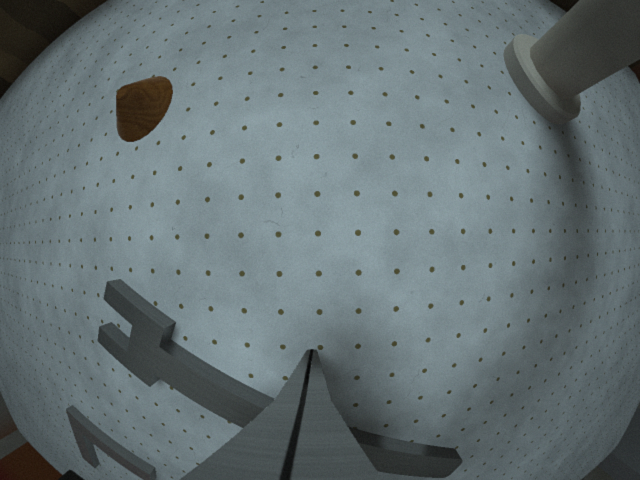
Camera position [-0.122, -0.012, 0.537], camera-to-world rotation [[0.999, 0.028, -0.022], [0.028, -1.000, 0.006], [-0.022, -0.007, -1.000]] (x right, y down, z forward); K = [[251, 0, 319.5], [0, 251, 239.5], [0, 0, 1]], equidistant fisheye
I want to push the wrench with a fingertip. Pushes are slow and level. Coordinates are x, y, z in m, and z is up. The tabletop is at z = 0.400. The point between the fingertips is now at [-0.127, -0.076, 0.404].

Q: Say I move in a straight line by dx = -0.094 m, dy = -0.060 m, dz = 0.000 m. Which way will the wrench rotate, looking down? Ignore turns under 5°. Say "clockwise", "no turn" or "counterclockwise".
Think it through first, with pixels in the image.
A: The push goes from [312, 352] to [182, 406].
In the image, it goes mostly left.
The center of mass is at [263, 415].
The push's line passes above the center of mass.
Pushing left, above the center of mass, turns it counterclockwise.
Answer: counterclockwise

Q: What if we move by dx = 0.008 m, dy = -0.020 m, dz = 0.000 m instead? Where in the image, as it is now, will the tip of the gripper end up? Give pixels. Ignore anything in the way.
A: [325, 381]

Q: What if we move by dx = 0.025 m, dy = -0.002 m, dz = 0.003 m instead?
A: [357, 358]

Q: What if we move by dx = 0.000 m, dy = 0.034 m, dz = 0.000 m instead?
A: [313, 294]
